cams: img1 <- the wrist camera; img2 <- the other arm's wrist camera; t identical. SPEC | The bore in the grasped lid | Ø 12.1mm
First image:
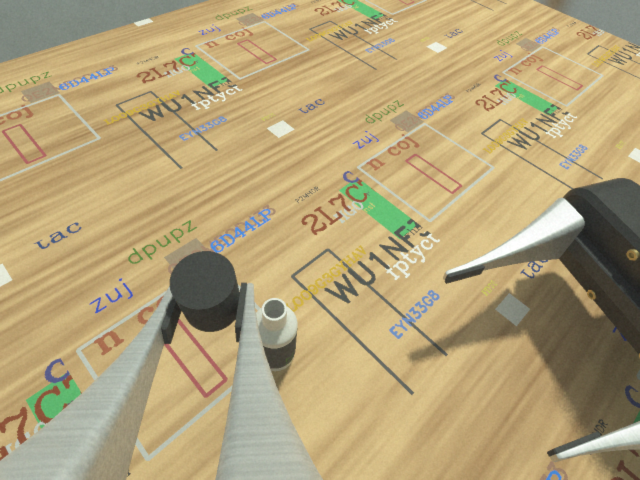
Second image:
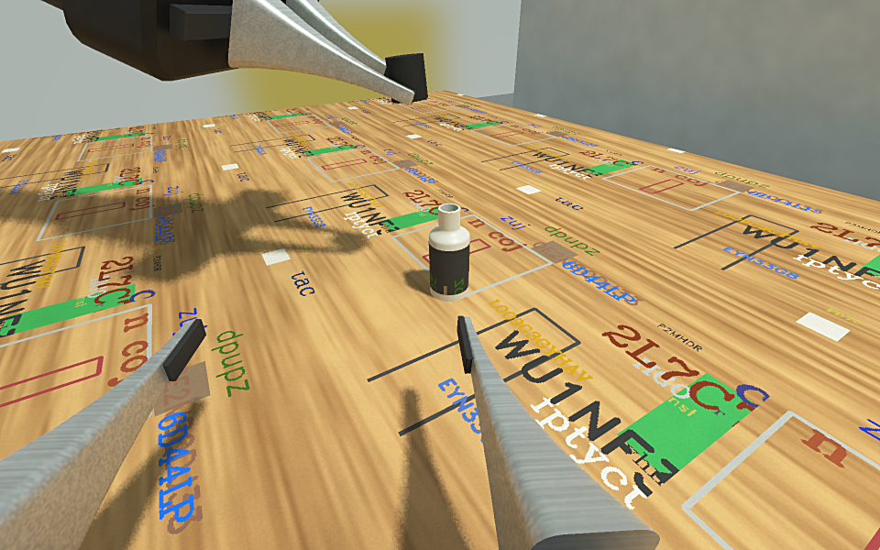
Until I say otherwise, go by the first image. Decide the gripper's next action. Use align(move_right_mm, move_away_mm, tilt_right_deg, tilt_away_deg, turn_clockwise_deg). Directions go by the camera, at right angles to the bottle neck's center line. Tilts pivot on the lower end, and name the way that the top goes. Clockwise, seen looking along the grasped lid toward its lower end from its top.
align(20.3, 17.4, 1, 5, 0)
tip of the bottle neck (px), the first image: (274, 309)
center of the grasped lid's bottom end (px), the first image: (213, 305)
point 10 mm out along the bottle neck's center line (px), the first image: (274, 297)
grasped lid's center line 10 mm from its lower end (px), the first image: (207, 291)
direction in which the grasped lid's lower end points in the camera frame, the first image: [-0.07, 0.52, 0.85]
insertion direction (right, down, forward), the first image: [-0.08, 0.59, 0.80]
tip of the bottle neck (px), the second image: (449, 207)
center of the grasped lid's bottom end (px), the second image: (409, 99)
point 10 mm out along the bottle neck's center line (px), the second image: (449, 187)
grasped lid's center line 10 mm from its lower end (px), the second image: (406, 75)
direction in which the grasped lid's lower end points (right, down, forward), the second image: [0.10, 0.85, 0.53]
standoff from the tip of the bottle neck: 43.7 mm
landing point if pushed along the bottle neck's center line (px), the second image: (414, 191)
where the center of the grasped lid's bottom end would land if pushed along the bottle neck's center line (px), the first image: (228, 358)
